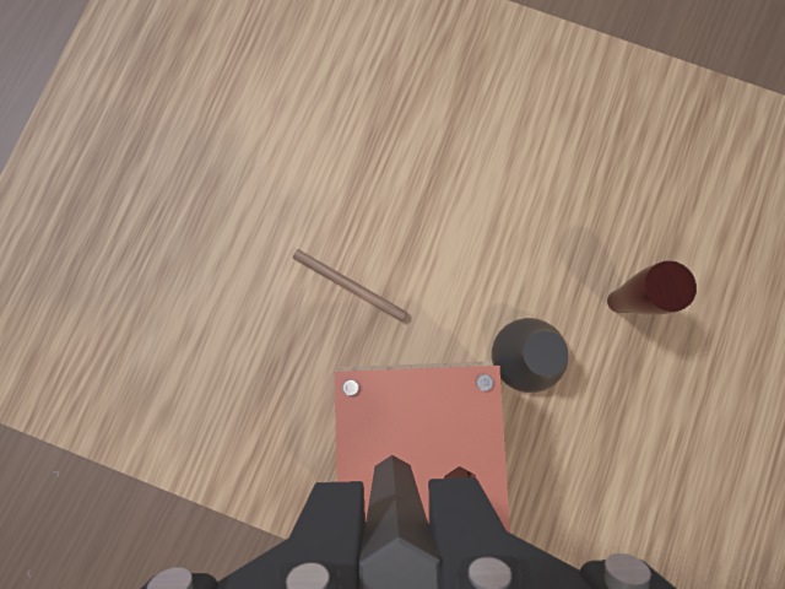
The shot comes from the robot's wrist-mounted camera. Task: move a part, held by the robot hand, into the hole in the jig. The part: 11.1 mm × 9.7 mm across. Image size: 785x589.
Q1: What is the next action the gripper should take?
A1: Swing the part's rear end 2 deg toward the bottom of the picture, pivoting on its tip. Move the part 22.3 mm right and 9.3 mm toward the bottom of the picture. Then guide it straight in.
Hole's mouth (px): (460, 484)
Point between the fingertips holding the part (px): (397, 524)
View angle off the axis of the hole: 14 deg
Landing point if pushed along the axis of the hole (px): (392, 455)
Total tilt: 2 deg
